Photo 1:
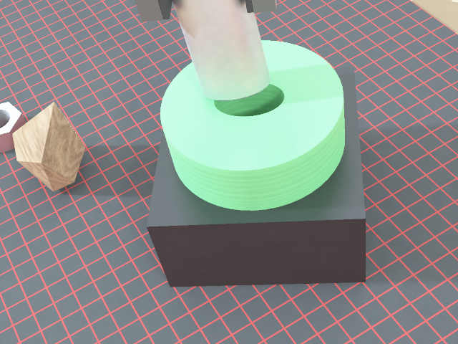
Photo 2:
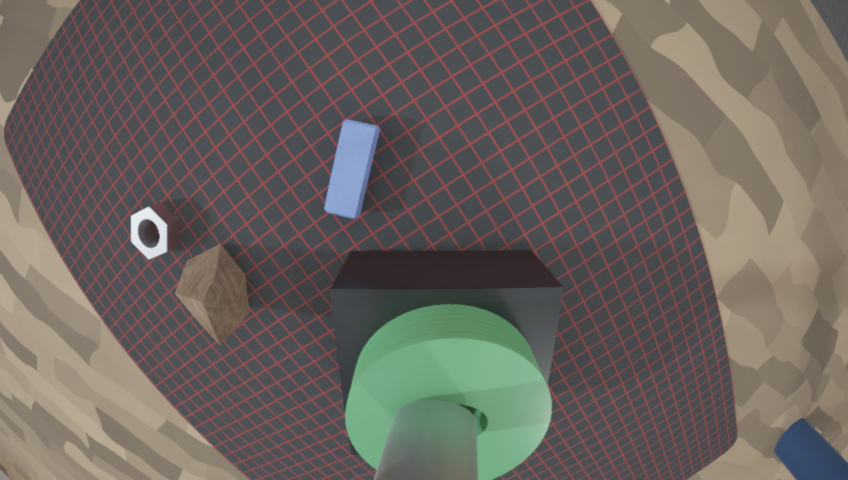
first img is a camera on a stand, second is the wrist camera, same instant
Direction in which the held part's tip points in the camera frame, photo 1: [0.24, 0.73, 0.64]
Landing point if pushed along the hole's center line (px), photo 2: [434, 416]
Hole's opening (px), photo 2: [447, 424]
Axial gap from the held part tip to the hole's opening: 3.0 mm
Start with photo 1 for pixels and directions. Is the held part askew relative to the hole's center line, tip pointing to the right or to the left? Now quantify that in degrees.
Right, 4.7°
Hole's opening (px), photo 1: [248, 98]
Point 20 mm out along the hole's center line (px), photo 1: [242, 63]
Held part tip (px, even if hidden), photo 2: [434, 421]
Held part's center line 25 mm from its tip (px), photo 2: [428, 466]
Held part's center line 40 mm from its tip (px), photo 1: [212, 4]
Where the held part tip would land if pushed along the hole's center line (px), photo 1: [237, 92]
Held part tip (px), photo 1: [236, 87]
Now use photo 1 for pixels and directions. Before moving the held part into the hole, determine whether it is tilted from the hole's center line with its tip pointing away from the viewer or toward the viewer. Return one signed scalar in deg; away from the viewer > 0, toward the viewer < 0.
-8.9
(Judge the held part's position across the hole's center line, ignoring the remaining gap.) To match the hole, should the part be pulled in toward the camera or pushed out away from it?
Pulled in
